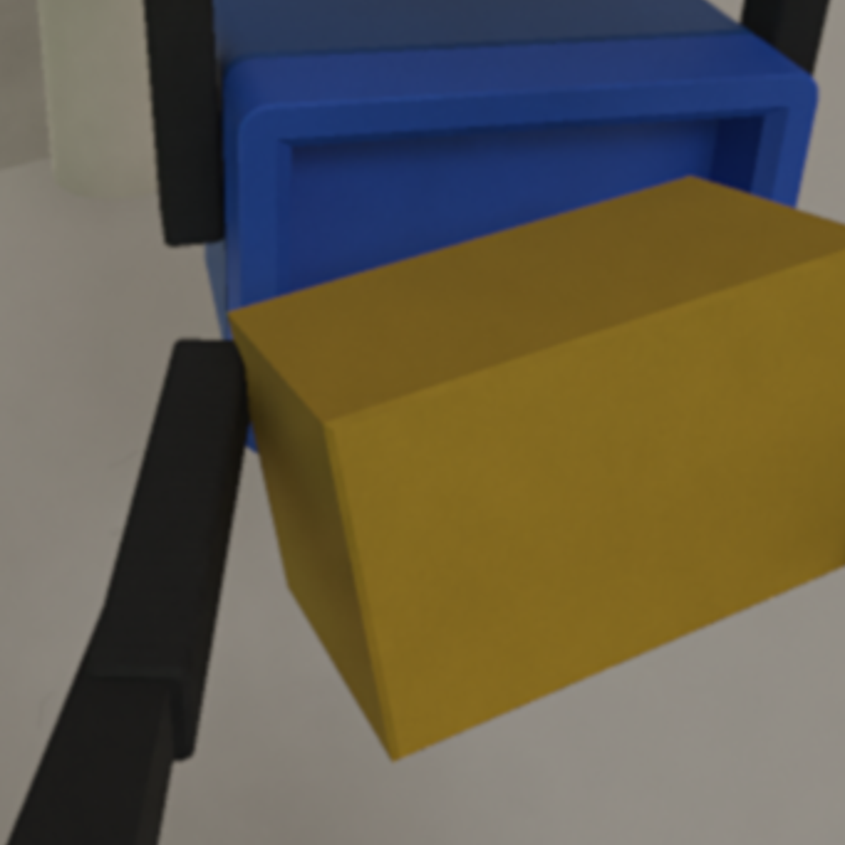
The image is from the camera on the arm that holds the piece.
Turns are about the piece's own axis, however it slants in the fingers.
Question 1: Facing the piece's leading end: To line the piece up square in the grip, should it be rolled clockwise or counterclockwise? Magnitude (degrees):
13° counterclockwise
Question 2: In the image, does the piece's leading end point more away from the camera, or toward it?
away
